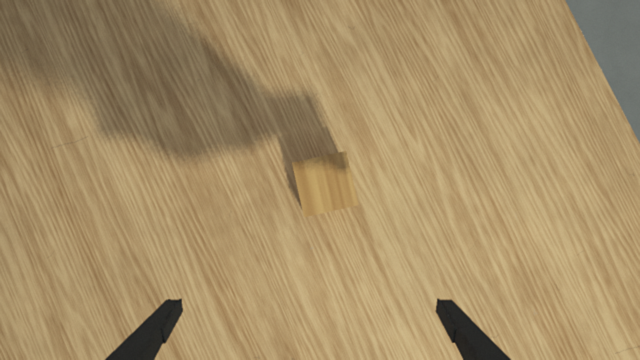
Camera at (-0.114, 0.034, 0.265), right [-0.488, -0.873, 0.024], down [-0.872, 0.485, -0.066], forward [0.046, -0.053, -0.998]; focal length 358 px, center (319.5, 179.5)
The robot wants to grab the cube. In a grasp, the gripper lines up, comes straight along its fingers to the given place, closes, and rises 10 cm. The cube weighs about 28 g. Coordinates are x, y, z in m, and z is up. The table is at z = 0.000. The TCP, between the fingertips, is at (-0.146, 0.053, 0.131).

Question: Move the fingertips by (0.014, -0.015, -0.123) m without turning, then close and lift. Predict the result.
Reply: The fingers miss it, and close on air.

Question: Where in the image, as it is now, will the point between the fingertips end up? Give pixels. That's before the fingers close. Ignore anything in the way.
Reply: (319, 228)
